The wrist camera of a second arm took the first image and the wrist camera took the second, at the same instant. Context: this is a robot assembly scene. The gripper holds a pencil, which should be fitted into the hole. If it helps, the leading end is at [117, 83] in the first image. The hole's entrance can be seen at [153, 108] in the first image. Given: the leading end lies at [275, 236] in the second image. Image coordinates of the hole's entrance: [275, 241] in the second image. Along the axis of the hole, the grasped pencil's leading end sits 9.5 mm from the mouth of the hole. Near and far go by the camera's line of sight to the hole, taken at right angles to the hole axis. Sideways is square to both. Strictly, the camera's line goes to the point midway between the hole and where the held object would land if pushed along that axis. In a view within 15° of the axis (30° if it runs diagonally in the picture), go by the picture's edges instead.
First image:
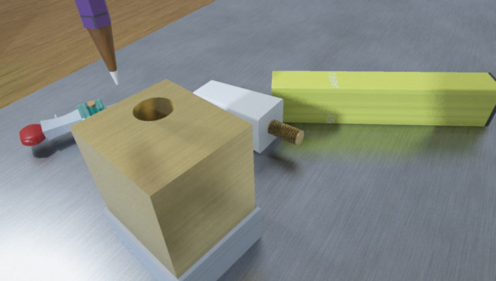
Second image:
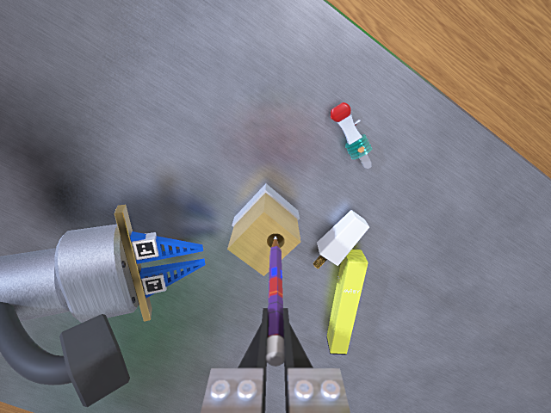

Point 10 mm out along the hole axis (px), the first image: [146, 81]
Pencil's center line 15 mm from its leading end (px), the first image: [102, 35]
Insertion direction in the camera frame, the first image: [0.04, 0.76, 0.65]
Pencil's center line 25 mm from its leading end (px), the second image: [275, 256]
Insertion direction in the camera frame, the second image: [0.00, -0.39, 0.92]
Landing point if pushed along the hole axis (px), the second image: [275, 230]
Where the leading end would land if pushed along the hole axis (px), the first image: [125, 109]
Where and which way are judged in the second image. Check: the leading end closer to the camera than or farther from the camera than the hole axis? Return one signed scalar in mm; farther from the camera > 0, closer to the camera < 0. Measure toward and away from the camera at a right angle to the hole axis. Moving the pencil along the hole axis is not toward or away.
-8.9
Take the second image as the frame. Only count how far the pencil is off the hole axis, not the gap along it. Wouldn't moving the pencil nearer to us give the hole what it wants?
No
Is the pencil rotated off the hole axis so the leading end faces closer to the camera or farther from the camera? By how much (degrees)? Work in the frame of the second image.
0.0°
